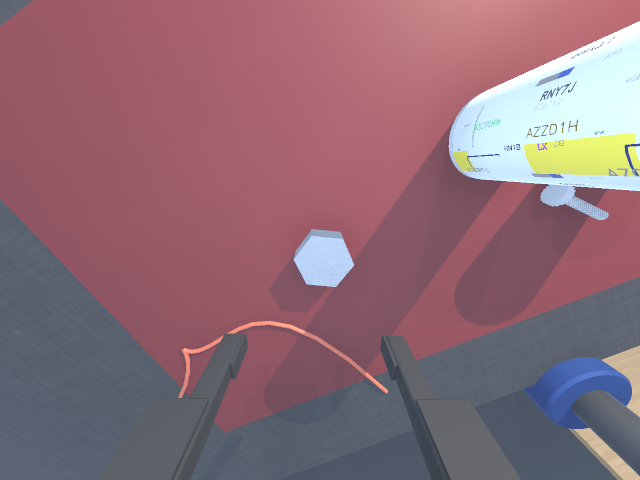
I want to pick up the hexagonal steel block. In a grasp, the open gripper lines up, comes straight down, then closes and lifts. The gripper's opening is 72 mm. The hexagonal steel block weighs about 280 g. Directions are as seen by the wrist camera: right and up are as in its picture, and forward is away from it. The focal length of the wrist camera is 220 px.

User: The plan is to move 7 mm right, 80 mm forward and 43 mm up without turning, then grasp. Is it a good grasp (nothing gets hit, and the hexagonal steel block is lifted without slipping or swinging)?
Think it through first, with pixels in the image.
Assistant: Open fingertips: (284, 252) and (363, 253)
Their height above the table: 7 mm
Way in: clear.
The fingers overlap it by 14 mm from their tips.
Width at the pads: 50 mm
Once gripped, the pads press on it about 10° from head-on.
Weight: about 280 g
Center of mass: (323, 257), 3 mm horizontally from the middle of where it's gripped
The pads can hold that.
Answer: Yes.
